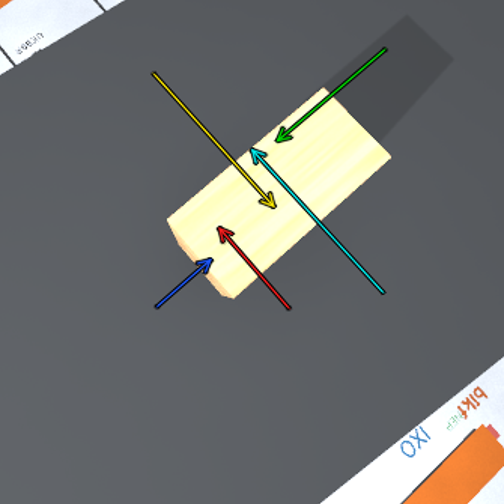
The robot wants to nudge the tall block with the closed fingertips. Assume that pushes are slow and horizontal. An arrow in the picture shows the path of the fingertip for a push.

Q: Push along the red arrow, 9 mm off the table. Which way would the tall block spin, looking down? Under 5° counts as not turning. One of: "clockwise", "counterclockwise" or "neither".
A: clockwise
